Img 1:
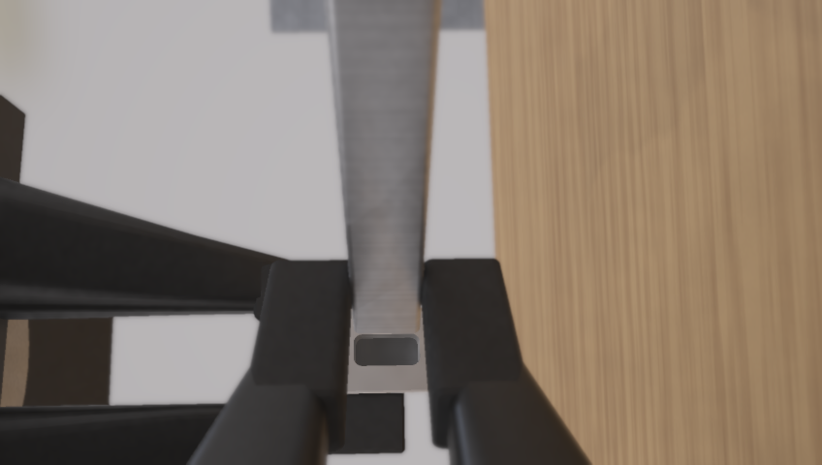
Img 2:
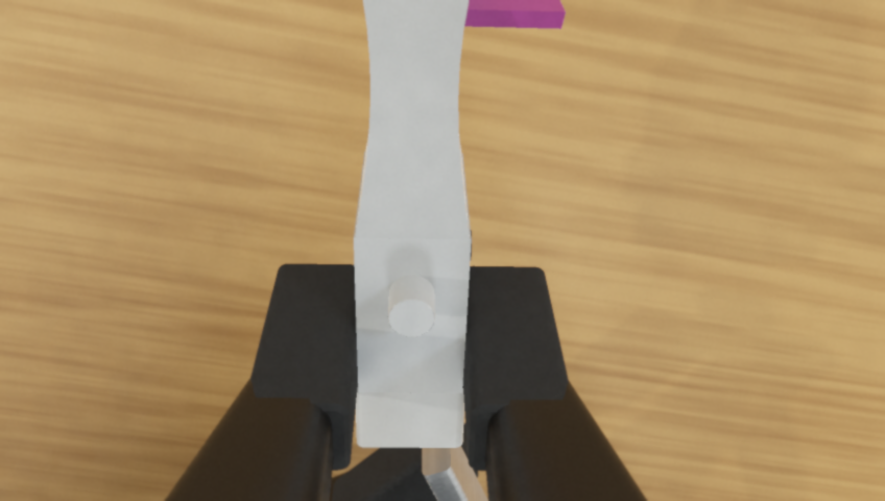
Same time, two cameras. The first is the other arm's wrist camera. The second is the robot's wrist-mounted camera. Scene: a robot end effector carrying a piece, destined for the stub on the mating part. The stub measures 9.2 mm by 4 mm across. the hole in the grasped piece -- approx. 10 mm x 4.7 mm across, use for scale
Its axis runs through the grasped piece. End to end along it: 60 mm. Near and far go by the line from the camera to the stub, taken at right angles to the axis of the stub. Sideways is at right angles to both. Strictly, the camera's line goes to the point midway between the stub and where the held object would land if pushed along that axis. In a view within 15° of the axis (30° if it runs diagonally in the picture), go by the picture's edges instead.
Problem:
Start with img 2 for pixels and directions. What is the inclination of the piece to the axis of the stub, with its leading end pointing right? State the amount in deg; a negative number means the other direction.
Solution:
-21
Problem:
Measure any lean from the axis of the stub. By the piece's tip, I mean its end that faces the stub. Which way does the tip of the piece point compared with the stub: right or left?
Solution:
Left
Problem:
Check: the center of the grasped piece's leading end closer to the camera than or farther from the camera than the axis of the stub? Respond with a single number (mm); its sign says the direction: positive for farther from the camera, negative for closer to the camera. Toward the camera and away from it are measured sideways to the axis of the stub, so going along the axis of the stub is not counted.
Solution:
-0.1
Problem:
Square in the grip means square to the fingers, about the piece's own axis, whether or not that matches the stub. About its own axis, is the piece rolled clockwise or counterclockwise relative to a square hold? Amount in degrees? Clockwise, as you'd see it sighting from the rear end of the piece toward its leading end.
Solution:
0 deg
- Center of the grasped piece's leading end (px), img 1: [386, 349]
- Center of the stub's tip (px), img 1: [386, 320]
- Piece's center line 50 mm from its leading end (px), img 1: [387, 364]
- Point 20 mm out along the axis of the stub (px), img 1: [387, 377]
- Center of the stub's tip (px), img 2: [436, 446]
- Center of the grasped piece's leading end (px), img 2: [410, 397]
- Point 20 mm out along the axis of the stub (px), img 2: [379, 337]
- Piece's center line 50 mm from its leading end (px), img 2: [415, 7]
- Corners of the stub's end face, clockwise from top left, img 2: [422, 426], [449, 418], [451, 469], [422, 477]
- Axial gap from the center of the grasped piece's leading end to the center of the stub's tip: 9.6 mm
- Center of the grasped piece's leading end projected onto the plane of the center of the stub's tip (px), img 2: [436, 447]
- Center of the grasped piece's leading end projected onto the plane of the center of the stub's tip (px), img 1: [386, 320]
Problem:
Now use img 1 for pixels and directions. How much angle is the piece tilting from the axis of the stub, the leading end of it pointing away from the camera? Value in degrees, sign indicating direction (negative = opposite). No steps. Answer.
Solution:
-22
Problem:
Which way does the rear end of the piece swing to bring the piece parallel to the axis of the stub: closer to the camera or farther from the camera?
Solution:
Closer
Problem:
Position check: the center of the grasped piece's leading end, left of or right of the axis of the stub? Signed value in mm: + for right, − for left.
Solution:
-0.1
